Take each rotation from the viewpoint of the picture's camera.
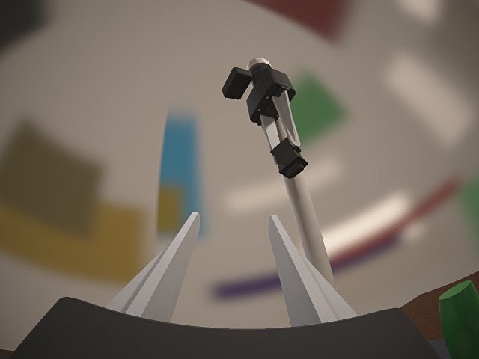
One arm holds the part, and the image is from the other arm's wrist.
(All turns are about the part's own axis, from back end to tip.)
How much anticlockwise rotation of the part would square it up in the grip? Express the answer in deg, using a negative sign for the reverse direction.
21

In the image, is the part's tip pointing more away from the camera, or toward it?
toward

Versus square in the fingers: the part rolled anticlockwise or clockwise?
clockwise
